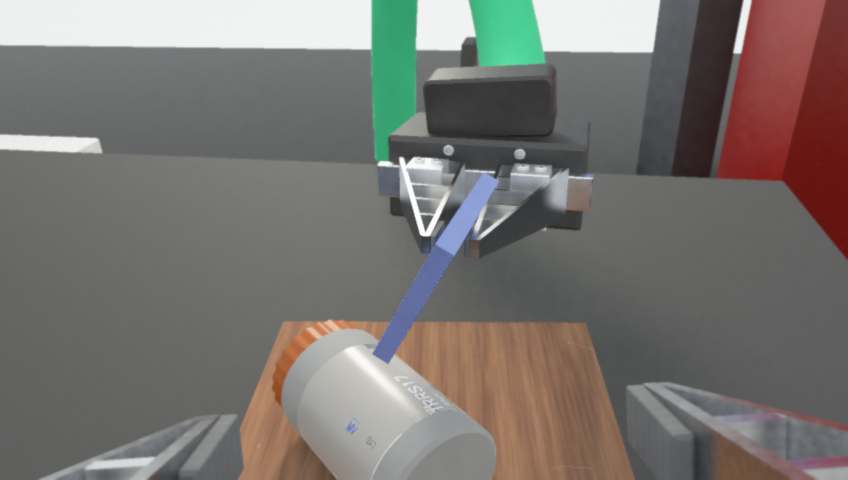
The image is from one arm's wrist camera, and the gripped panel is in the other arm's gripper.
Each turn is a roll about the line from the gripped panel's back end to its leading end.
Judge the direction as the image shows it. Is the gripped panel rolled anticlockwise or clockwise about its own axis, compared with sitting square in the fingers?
clockwise
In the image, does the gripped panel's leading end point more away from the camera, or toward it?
toward
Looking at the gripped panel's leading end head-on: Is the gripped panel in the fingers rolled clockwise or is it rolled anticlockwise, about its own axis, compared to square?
clockwise
